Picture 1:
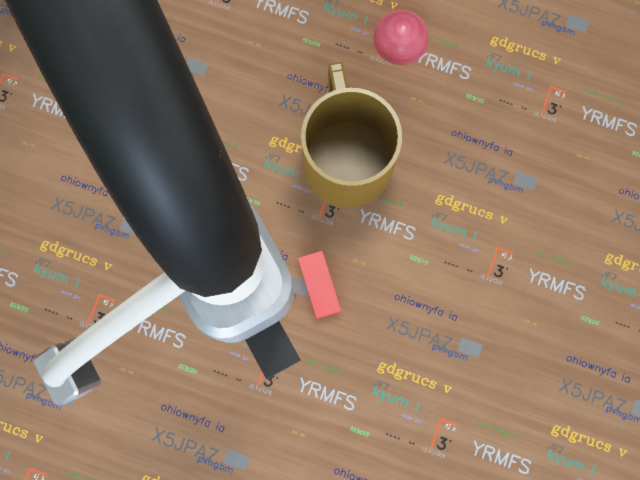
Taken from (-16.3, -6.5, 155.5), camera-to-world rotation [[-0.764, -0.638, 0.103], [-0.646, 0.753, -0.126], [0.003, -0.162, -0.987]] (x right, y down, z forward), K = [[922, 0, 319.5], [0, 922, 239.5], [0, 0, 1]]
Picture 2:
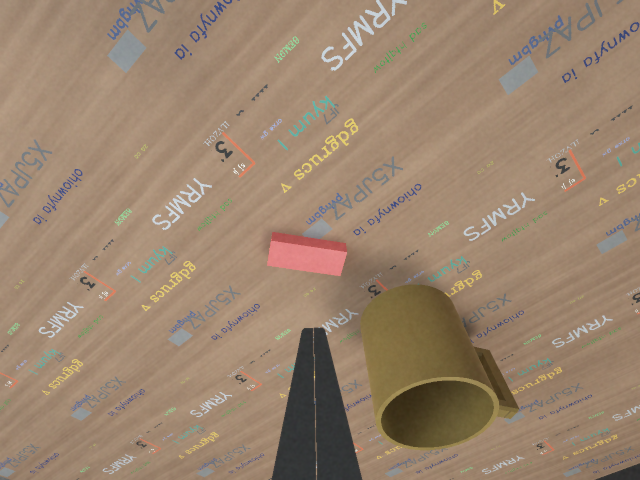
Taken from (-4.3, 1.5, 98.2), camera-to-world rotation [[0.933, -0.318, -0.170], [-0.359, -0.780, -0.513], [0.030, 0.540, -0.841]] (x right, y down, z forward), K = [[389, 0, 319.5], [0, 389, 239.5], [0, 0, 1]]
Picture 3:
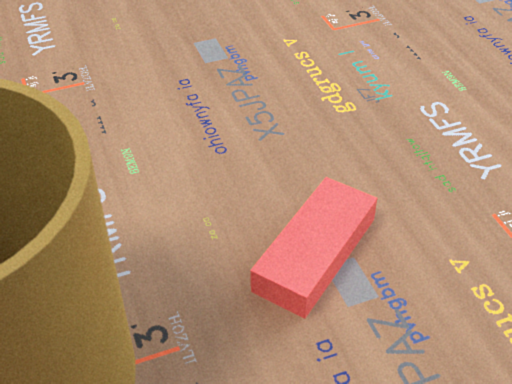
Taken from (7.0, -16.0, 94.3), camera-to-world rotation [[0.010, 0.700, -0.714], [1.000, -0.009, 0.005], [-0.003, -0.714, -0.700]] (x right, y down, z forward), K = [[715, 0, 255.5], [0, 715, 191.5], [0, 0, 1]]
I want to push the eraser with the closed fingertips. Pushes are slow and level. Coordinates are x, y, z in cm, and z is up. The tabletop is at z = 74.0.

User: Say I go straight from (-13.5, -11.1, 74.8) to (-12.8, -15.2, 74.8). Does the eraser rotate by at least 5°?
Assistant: Yes.
